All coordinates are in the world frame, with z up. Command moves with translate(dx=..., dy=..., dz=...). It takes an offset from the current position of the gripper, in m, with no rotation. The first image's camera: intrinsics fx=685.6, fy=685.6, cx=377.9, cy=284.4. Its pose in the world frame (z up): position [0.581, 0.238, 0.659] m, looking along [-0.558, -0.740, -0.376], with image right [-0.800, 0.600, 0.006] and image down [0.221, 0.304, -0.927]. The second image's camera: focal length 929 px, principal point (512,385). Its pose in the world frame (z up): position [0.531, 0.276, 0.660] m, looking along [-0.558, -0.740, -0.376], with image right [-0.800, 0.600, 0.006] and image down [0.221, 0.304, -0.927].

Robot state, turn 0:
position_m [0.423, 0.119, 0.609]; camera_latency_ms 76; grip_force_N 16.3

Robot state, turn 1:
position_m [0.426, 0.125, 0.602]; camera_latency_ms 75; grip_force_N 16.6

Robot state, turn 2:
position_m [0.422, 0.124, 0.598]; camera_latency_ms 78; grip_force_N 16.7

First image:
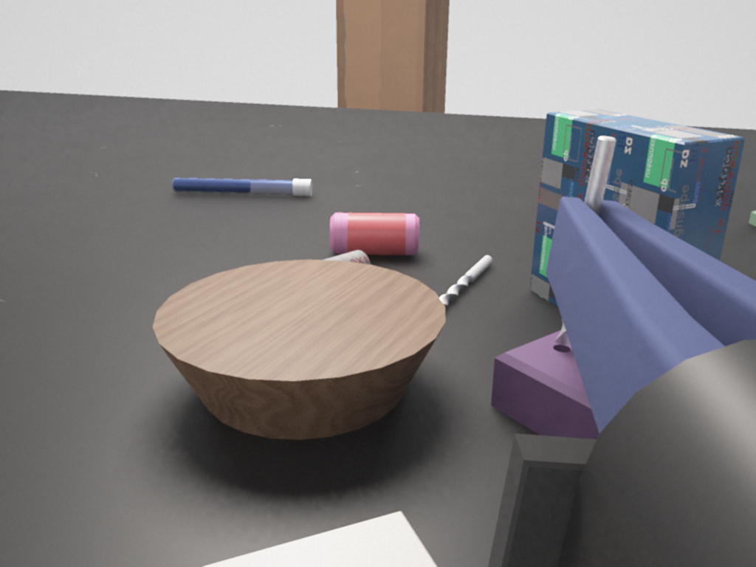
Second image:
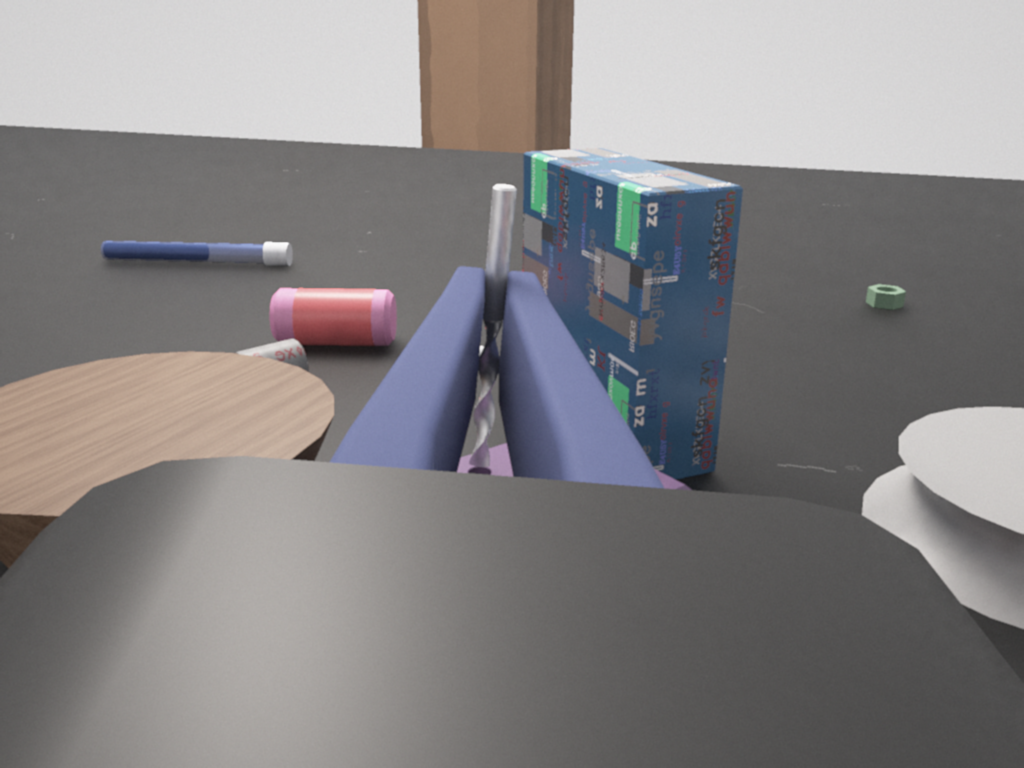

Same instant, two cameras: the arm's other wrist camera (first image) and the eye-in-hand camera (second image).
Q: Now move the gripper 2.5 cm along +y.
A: translate(dx=0.000, dy=0.025, dz=0.000)
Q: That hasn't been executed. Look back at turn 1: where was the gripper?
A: [0.426, 0.125, 0.602]
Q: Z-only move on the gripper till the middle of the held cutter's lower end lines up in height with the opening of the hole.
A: translate(dx=0.000, dy=0.000, dz=-0.002)
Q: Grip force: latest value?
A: 16.7 N
